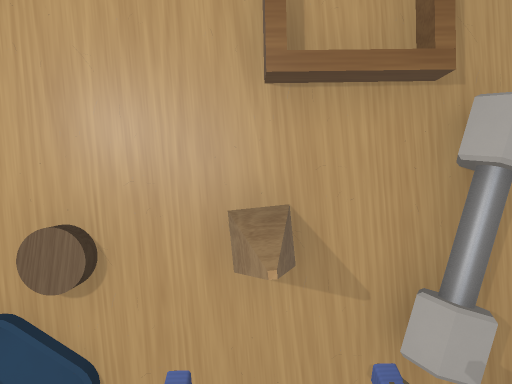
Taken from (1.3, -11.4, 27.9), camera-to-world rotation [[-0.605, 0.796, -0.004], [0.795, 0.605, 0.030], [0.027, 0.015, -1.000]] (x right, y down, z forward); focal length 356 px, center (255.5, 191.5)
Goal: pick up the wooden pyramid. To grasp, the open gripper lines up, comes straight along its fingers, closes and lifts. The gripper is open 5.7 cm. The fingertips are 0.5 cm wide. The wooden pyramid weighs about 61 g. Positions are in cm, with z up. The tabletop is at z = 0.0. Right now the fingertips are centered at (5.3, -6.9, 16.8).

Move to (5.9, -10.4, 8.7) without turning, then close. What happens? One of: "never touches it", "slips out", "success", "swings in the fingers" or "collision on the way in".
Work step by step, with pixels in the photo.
Open fingertips: (155, 267) and (261, 264)
Their height above the table: 8.7 cm
Way in: a finger hits the wooden pyramid at (264, 278).
Answer: collision on the way in
